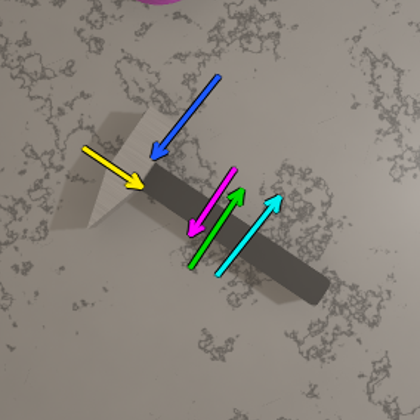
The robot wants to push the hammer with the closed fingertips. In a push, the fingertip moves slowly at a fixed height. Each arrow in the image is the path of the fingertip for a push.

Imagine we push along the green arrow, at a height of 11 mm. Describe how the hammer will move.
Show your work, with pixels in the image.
The push goes from [190, 267] to [241, 190].
In the image, it goes mostly up.
The center of mass is at [145, 169].
The push's line passes right of the center of mass.
Pushing up, right of the center of mass, turns it counterclockwise.
Answer: It slides, and turns counterclockwise by about 40° (seen from above).
